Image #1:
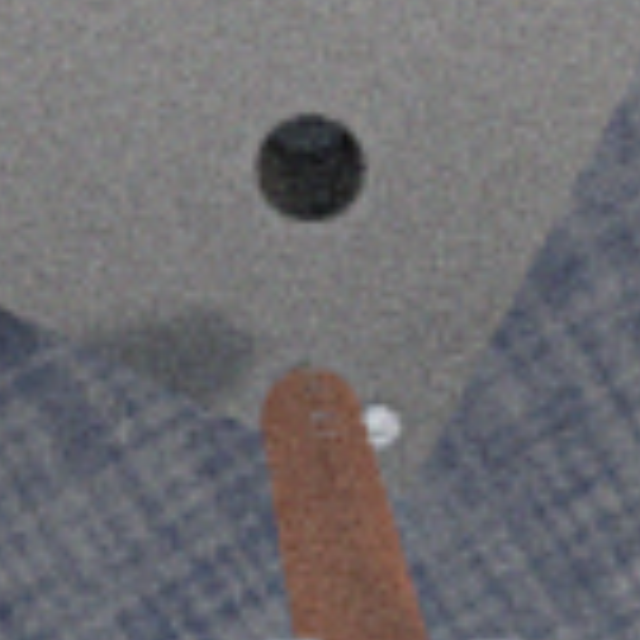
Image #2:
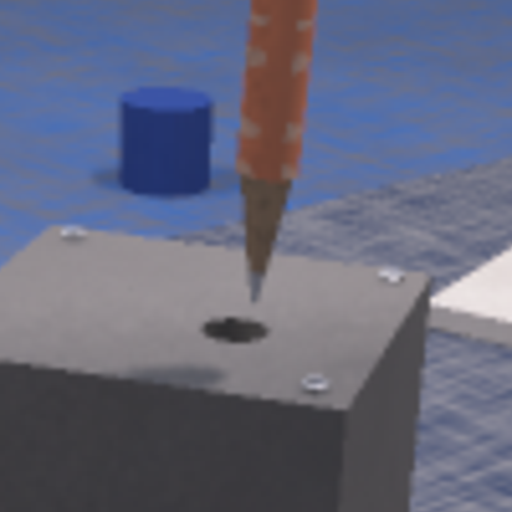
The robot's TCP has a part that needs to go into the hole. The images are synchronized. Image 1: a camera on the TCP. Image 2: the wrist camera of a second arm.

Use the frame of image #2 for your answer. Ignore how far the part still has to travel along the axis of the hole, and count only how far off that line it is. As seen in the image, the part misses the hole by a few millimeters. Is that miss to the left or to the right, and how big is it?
To the right, 2 mm

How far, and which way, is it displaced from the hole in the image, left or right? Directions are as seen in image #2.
2 mm right

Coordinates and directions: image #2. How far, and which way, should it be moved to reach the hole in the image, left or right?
2 mm left

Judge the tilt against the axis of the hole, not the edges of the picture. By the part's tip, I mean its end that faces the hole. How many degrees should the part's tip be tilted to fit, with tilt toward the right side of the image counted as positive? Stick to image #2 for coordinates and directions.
3°

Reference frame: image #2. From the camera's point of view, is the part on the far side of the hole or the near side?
The near side

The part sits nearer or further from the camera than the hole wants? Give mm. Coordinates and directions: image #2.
Nearer, 15 mm.

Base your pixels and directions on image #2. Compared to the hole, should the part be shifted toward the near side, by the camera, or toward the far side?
Toward the far side, 15 mm.

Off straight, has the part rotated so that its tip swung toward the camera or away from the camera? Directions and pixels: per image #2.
Toward the camera

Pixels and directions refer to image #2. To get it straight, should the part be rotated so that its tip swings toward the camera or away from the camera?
Away from the camera
